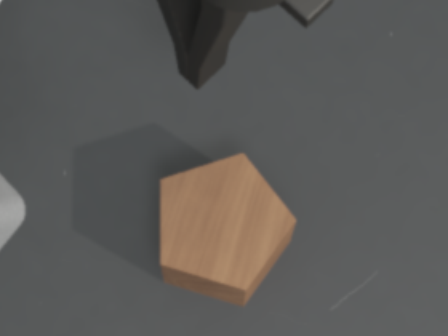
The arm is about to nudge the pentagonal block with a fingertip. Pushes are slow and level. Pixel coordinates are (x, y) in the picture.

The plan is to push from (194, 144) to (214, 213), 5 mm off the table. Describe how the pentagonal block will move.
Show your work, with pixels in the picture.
In the picture, it goes mostly down.
The center of mass is at (220, 231). Projected to the push's height, it's at (220, 239).
The push's line passes through the center of mass.
Pushing down, through the center of mass, slides it with almost no turn.
Answer: It slides along with almost no turn.
